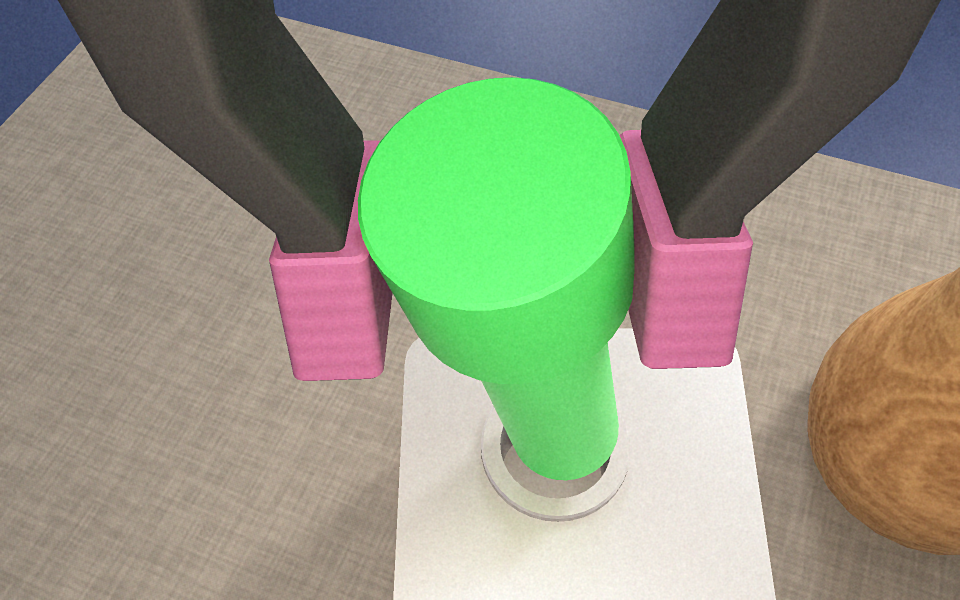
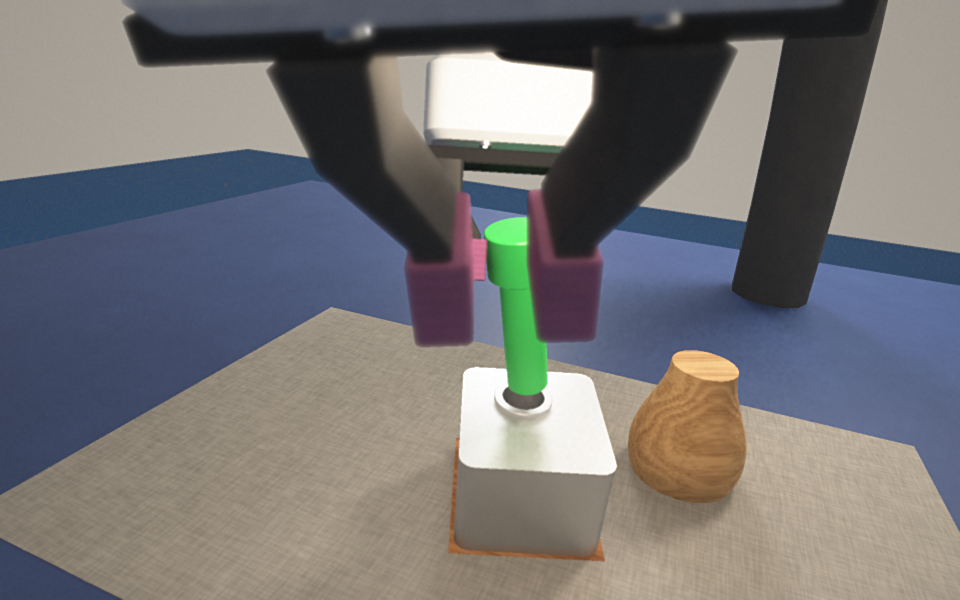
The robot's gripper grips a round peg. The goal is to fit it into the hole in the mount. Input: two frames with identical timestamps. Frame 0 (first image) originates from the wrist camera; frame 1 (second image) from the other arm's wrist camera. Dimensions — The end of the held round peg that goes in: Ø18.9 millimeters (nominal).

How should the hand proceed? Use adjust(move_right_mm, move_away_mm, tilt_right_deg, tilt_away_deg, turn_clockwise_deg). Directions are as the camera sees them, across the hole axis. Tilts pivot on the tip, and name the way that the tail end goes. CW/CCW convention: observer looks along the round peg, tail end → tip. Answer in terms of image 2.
adjust(-1.2, -0.4, 9, 3, 0)
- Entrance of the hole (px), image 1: (555, 444)
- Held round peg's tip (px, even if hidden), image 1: (564, 428)
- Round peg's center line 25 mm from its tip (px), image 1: (548, 376)
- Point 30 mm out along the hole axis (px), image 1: (564, 377)
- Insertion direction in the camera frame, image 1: [0.03, 0.48, 0.88]
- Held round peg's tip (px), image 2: (527, 383)
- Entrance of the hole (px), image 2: (523, 396)
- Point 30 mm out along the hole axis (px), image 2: (530, 341)
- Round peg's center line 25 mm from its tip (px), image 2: (524, 338)
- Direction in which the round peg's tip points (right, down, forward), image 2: [0.09, 0.87, 0.48]
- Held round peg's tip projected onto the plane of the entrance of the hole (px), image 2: (526, 396)
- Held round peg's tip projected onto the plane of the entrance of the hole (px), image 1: (562, 442)
